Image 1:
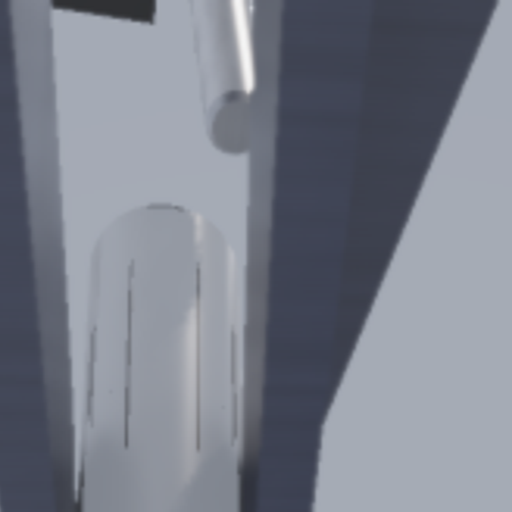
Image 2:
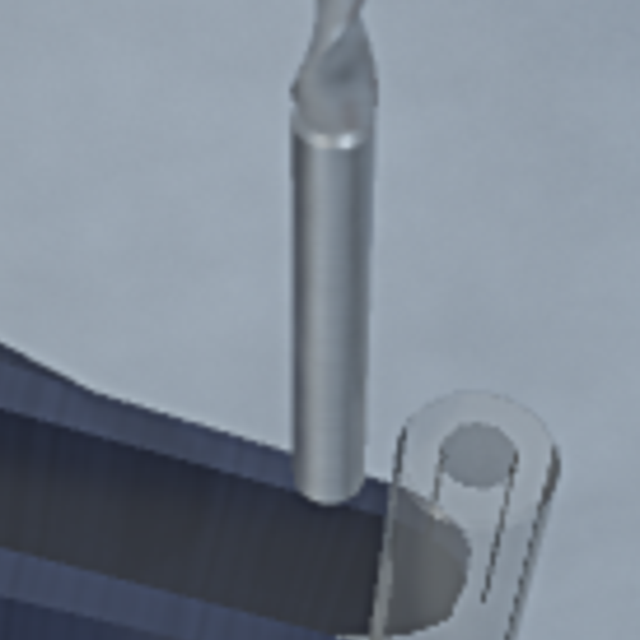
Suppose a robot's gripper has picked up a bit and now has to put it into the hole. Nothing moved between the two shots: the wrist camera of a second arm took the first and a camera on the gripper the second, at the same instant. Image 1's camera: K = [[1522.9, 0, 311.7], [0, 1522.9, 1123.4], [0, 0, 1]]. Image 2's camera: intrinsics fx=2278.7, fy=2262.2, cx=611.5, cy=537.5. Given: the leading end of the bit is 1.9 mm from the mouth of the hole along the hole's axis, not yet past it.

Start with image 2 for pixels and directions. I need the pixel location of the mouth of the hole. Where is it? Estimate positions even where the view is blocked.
(479, 455)
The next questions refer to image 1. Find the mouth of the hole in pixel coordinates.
(164, 274)
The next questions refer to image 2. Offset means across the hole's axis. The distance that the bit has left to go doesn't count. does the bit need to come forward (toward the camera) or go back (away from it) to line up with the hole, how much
back, 4 mm
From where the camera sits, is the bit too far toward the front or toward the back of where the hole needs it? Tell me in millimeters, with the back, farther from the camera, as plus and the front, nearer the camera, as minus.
-4 mm
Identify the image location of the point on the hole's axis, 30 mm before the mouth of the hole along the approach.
(558, 61)
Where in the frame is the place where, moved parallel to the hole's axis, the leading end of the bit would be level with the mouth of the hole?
(326, 498)
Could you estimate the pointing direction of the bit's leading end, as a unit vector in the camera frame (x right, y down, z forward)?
[-0.11, 0.57, 0.81]
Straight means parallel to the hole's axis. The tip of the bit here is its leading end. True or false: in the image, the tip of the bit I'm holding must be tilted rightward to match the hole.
False
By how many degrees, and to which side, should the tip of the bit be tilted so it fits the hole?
3° to the left
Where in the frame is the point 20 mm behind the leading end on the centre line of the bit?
(332, 200)
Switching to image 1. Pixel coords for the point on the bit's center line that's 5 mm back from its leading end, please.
(229, 69)
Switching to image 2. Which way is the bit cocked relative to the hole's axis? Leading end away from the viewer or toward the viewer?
toward
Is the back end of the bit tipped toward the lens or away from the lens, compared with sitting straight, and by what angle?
Away from the lens, 5°
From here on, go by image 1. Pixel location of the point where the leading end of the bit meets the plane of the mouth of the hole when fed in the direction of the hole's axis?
(238, 148)
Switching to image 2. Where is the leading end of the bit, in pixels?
(328, 478)
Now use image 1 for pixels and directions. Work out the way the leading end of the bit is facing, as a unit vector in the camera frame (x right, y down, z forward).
[0.11, 0.91, -0.41]
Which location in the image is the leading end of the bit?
(238, 127)
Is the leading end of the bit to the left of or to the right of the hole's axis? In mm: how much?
4 mm right
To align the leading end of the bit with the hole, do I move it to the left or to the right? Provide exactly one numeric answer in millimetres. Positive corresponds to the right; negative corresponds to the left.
-4
